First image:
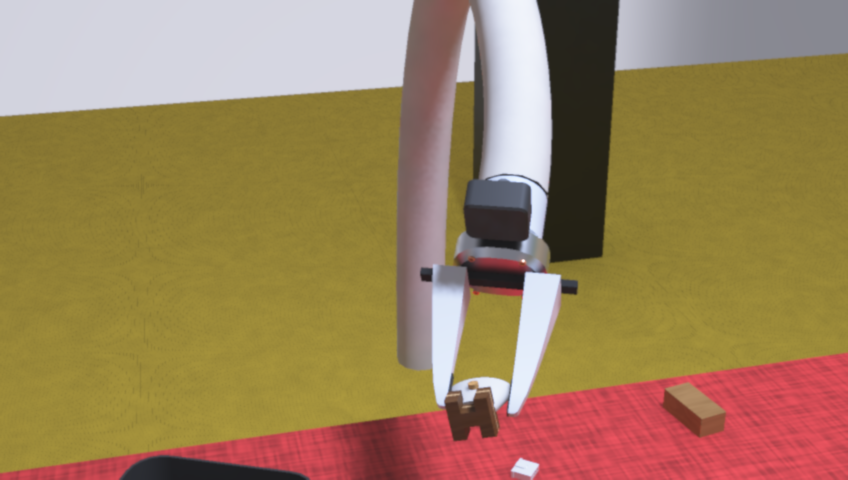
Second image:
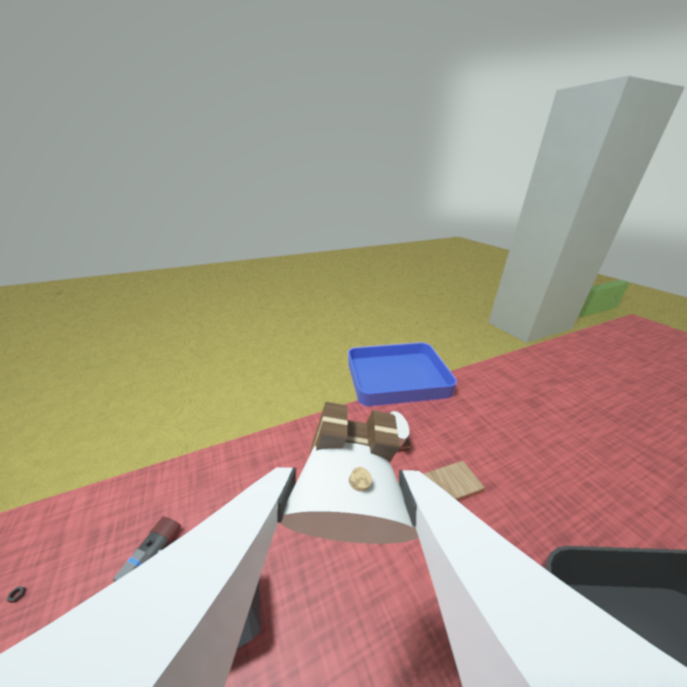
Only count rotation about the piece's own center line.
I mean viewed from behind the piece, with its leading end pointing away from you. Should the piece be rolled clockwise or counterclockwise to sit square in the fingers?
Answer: counterclockwise

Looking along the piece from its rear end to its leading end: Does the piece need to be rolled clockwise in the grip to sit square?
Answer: no

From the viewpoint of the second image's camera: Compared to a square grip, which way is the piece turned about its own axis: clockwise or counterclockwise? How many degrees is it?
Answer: clockwise, 14 degrees
